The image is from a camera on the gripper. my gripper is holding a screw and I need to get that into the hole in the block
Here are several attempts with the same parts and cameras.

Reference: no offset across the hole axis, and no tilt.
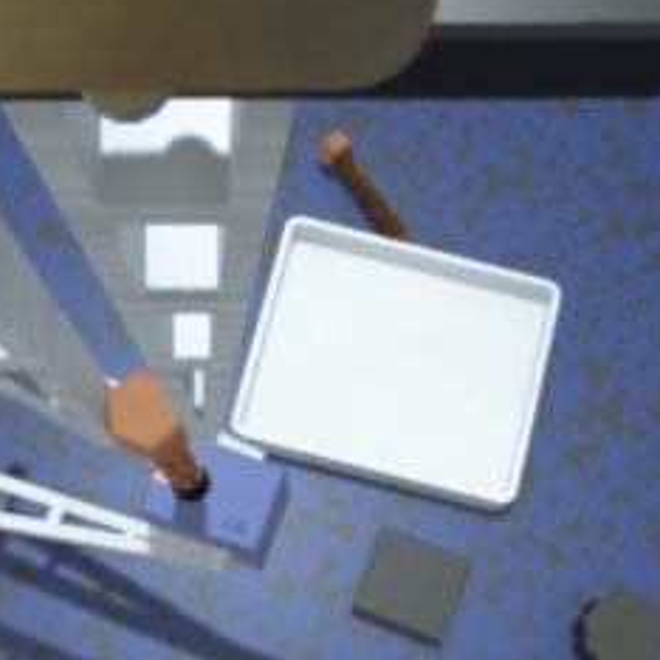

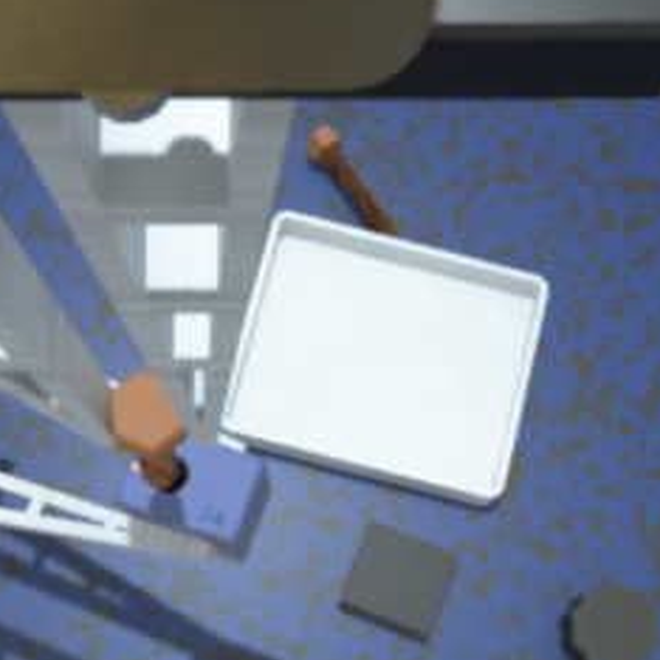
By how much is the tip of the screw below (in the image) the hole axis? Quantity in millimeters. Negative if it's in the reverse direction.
1.8

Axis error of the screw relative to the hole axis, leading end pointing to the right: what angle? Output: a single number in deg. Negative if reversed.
-7

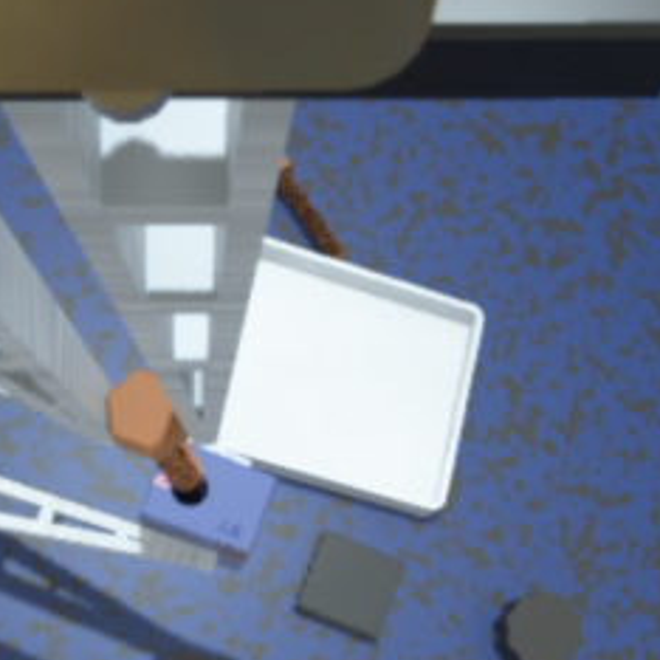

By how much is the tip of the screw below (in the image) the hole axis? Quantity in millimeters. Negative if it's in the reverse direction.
1.2

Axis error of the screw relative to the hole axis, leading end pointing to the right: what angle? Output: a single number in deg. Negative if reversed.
8

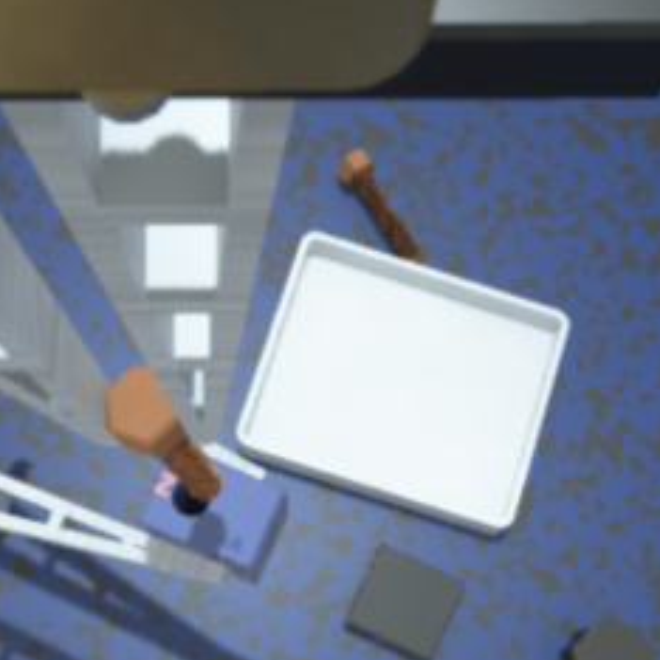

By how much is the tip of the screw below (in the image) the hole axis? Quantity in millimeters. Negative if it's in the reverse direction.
-0.4

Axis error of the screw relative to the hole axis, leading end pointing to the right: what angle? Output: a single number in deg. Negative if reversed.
6

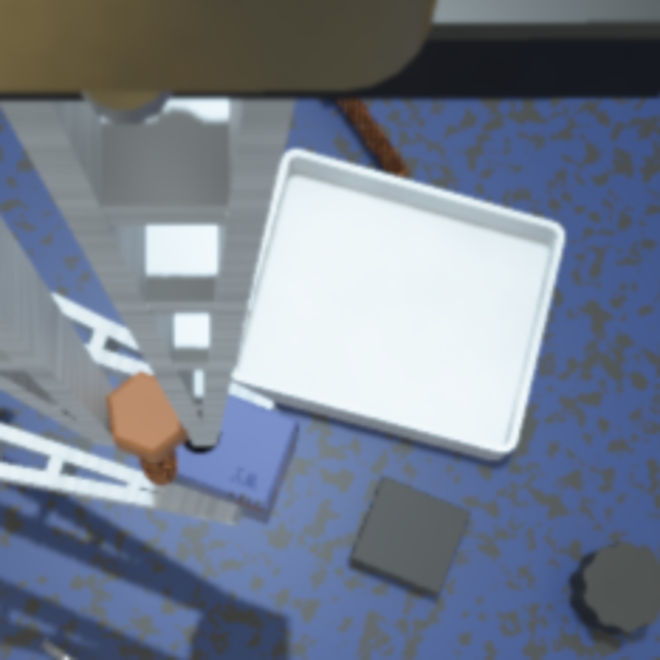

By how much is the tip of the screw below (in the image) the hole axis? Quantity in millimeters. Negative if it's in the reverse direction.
8.5

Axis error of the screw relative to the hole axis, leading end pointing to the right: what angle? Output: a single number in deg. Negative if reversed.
-5
